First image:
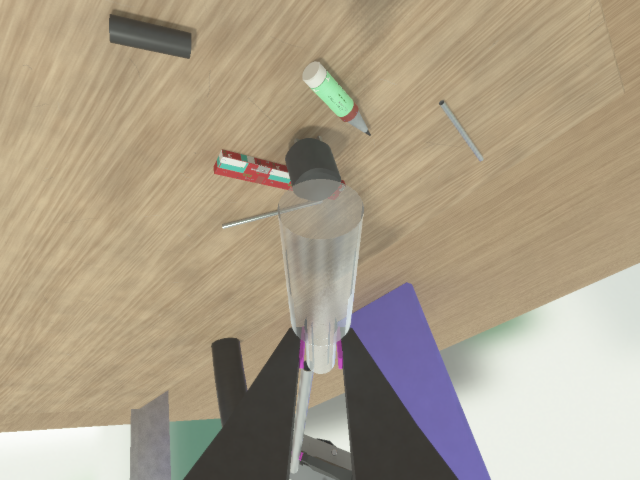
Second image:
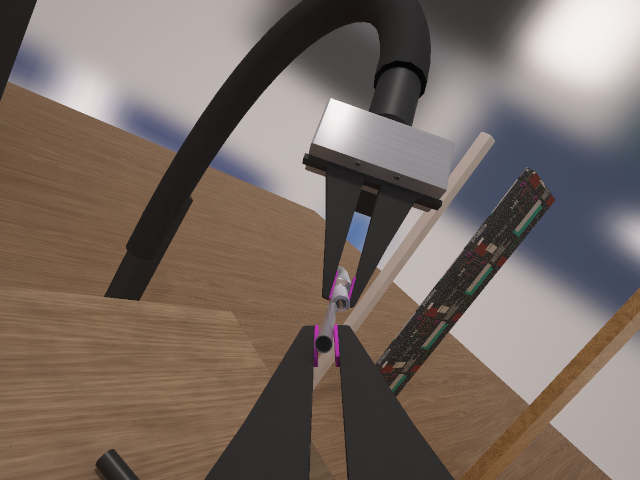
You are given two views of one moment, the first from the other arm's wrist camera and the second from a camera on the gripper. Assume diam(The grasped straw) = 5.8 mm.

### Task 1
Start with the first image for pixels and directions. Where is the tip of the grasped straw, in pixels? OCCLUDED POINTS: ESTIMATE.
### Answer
x=308, y=365
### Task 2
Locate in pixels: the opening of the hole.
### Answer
x=320, y=360
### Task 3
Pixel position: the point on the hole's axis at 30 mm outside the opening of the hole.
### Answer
x=320, y=386
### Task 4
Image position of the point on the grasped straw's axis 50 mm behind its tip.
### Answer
x=300, y=417
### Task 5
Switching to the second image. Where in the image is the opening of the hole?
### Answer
x=341, y=303
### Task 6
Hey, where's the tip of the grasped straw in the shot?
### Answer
x=332, y=306
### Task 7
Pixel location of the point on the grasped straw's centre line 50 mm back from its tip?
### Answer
x=330, y=316
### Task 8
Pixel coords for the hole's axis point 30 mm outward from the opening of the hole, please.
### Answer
x=343, y=317
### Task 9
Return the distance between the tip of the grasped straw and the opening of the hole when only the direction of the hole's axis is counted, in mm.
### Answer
9 mm
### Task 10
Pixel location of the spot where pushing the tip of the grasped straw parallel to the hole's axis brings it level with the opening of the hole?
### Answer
x=332, y=303
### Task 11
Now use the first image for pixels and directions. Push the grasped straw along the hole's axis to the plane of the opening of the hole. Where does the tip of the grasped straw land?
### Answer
x=307, y=357
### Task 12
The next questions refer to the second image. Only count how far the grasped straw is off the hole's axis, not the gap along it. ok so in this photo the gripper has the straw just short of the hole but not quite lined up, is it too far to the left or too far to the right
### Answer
too far to the left
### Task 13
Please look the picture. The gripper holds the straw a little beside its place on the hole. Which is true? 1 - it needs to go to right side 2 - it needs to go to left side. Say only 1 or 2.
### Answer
1
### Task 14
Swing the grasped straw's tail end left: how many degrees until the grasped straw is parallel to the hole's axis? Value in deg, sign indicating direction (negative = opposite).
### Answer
-1
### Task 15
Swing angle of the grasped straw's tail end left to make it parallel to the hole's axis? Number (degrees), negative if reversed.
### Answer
-1
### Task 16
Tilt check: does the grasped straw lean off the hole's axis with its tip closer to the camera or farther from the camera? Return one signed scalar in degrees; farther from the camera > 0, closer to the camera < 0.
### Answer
10
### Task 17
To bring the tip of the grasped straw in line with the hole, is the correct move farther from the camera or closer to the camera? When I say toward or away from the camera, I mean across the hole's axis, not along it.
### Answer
farther
